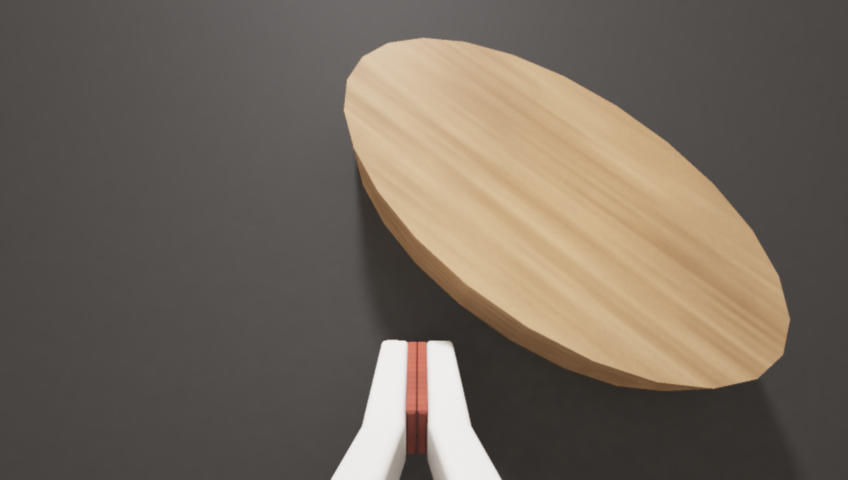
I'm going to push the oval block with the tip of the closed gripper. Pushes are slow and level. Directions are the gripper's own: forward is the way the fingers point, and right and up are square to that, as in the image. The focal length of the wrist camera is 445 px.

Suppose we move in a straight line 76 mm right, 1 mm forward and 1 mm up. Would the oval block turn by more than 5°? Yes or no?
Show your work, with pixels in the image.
The push goes from (417, 360) to (704, 353).
In the image, it goes mostly right.
The center of mass is at (537, 205). Projected to the push's height, it's at (533, 211).
The push's line passes below the center of mass.
Pushing right, below the center of mass, turns it counterclockwise.
Answer: Yes
